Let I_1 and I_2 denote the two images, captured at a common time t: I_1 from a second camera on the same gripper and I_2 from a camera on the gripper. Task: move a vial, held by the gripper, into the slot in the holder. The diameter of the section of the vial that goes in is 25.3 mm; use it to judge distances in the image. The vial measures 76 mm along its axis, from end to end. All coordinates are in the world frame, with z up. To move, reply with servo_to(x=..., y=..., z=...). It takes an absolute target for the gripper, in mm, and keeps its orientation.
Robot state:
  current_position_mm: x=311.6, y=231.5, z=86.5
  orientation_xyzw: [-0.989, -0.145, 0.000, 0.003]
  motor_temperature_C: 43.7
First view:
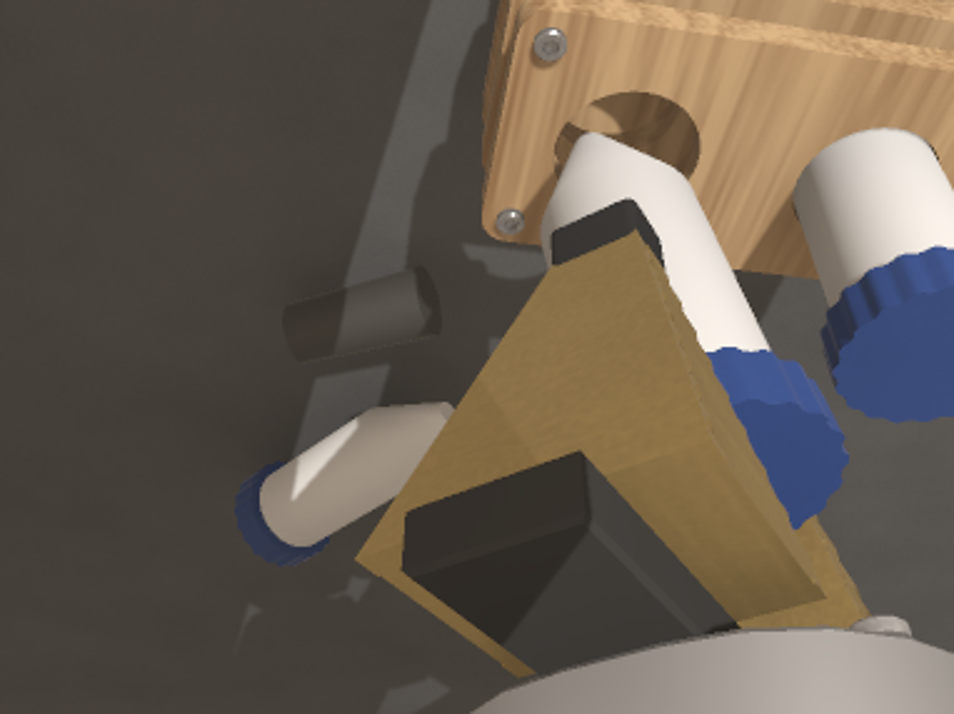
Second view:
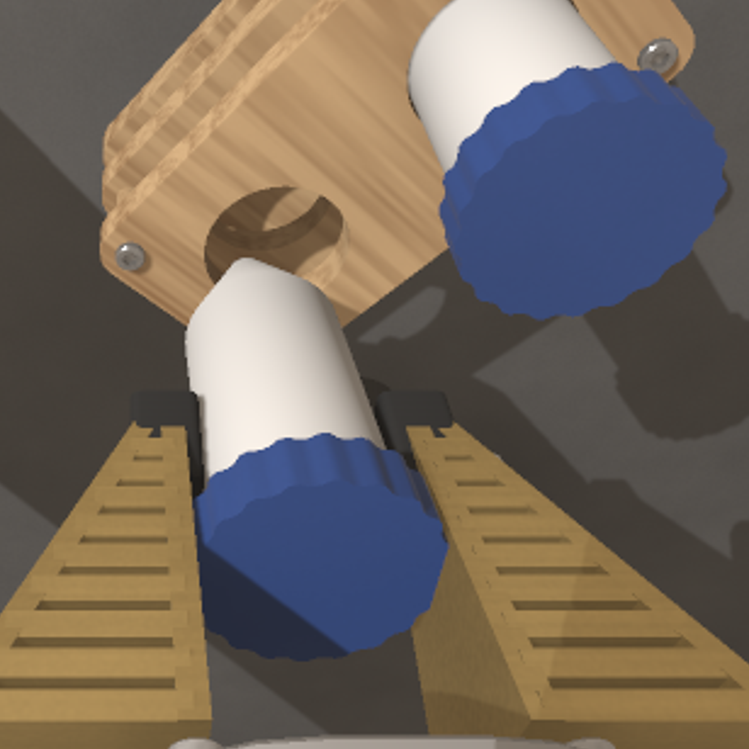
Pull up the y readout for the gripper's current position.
231.5
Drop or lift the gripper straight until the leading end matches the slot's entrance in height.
servo_to(x=311.6, y=231.5, z=85.9)
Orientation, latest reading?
[-0.989, -0.145, 0.000, 0.003]
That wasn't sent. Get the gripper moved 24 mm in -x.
servo_to(x=287.6, y=231.5, z=86.5)
